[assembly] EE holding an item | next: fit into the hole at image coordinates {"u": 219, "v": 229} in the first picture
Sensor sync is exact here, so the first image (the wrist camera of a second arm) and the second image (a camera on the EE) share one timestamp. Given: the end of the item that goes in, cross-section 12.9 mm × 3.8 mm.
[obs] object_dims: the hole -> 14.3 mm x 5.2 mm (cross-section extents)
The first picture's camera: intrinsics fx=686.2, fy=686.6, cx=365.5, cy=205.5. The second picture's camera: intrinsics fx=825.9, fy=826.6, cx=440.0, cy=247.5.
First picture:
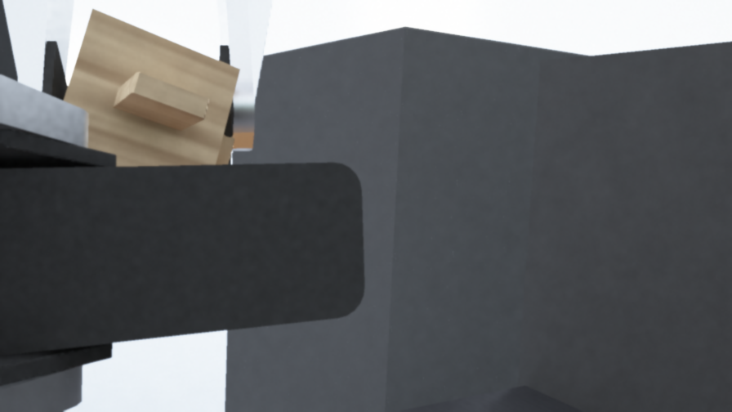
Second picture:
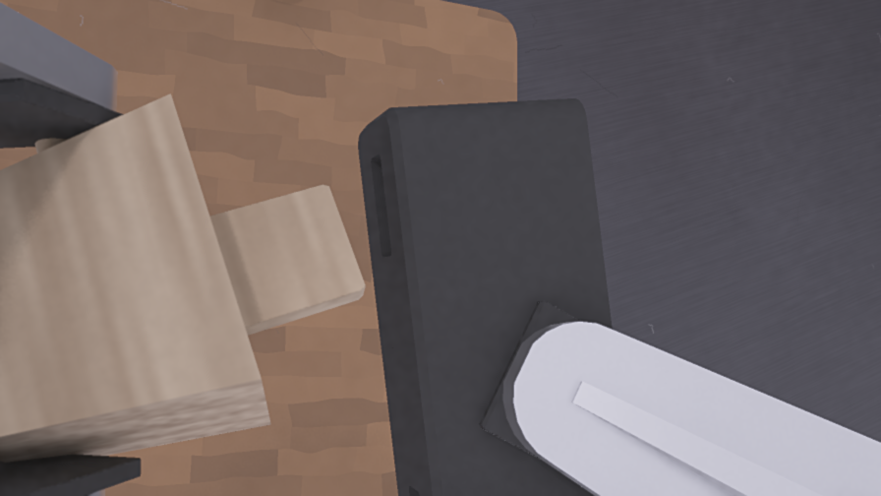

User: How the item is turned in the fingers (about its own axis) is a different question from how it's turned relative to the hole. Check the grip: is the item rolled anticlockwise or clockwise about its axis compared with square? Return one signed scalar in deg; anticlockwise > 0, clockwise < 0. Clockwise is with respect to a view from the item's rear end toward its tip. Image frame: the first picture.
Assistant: 17
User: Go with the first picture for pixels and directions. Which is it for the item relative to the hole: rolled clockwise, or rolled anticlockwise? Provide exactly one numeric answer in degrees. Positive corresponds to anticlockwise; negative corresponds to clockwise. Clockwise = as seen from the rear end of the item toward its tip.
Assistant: 18
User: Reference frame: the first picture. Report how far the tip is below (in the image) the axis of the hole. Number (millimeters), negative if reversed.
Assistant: -22
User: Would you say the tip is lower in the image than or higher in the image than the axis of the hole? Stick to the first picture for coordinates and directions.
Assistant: Higher
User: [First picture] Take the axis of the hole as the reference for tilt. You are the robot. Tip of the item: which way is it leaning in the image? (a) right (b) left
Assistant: a
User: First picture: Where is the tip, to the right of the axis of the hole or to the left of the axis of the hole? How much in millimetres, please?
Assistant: 6 mm left
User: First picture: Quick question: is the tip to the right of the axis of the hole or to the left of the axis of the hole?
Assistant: Left
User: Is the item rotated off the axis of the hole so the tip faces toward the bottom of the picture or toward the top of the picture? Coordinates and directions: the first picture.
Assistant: Up
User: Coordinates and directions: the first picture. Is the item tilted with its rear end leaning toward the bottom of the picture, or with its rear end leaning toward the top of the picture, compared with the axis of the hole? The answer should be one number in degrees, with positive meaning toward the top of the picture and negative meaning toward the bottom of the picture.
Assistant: -5
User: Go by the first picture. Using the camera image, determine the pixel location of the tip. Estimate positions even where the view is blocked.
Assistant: (172, 95)
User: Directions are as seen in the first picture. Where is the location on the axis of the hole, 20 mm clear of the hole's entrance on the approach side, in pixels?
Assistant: (200, 223)
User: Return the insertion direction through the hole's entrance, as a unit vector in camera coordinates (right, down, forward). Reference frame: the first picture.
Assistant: [0.38, 0.02, -0.93]
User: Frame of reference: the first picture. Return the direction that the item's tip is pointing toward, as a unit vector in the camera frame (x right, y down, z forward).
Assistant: [0.54, -0.06, -0.84]
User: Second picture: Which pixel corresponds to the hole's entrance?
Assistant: (380, 206)
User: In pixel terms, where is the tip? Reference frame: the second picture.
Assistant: (345, 240)
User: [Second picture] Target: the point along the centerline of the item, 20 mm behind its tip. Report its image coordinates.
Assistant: (164, 295)
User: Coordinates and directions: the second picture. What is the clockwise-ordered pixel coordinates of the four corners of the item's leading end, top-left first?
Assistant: (328, 185), (365, 285), (362, 295), (327, 198)
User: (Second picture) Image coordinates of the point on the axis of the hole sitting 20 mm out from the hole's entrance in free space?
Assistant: (236, 219)
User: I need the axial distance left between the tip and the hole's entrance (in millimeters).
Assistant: 11
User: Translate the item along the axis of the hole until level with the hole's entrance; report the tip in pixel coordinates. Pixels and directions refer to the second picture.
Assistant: (437, 230)
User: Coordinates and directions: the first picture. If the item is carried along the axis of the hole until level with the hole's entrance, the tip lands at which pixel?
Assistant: (180, 86)
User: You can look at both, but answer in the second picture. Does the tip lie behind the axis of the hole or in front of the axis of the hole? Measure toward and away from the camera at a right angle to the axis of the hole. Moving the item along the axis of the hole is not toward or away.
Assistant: In front
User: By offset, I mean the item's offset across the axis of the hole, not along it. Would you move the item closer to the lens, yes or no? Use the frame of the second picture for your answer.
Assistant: No
